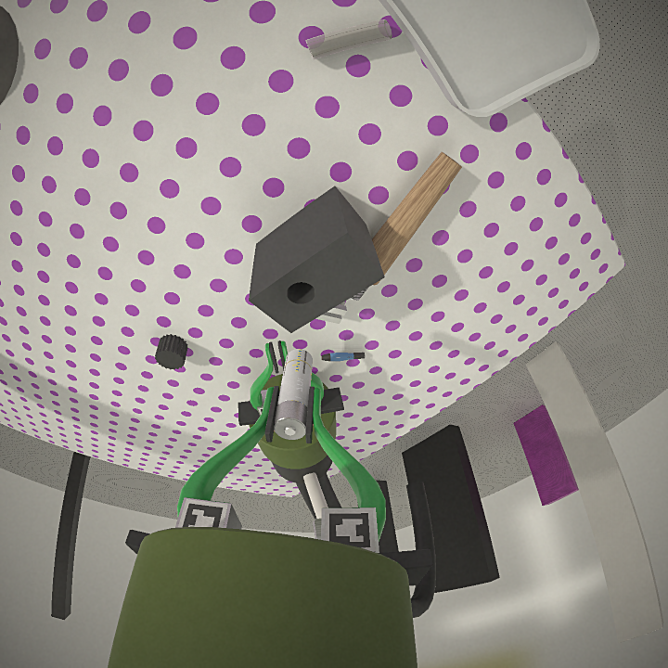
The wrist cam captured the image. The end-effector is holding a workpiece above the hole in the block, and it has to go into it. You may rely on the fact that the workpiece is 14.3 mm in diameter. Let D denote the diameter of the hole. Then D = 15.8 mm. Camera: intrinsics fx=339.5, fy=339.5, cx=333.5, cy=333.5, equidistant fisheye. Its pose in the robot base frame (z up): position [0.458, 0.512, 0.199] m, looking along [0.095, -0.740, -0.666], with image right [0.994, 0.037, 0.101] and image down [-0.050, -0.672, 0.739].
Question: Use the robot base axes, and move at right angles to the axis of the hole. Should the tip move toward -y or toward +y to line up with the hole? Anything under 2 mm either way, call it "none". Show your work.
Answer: Move to the right ≈ 2.5 mm, along [1.00, 0.00, 0.00]
Move further from the camera ≈ -22.4 mm, along [0.00, -1.00, 0.00]
y: 2.5 × 0.0 + -22.4 × -1.0 = 22.4 mm
Answer: +y
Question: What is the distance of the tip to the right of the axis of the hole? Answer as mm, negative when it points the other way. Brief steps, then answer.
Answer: Tip at [299, 359], hole at [300, 293]
Gap along the axis ≈ 27.9 mm
Pushed straight in, it lands at [297, 322]
Its miss has a component of 4.3 px to the left
Scale that way ≈ 1.76 px/mm
Offset = 4.3 / 1.76 = 2.4 mm
Answer: -2.4
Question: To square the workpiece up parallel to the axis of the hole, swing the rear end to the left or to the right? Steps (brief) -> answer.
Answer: Tip at [299, 359]
50 mm back along its center line: [290, 429]
If it were straight, that would be at [304, 445]
The difference has a component of 12.3 px to the left
At about 2.28 px/mm, that's 12.3 / 2.28 = 5.4 mm
Its rear end leans asin(5.4 / 50) = 6° that way, so its tip points to the right
Answer: Right
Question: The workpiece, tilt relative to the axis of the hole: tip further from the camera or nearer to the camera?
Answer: Further
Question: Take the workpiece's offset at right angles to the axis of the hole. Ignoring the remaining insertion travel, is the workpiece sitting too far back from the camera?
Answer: Yes.
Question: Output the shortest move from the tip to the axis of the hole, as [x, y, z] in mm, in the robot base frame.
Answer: [2.6, 22.4, 0.0]
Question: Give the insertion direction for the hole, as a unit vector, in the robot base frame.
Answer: [0.00, 0.00, -1.00]
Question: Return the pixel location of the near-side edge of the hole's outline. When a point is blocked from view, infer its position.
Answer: [300, 282]
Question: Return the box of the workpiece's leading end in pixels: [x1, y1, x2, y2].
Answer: [286, 348, 312, 369]
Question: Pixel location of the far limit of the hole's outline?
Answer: [301, 304]
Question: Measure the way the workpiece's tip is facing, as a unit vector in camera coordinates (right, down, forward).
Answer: [0.00, -0.54, 0.84]
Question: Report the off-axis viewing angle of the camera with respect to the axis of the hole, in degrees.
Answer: 41 degrees
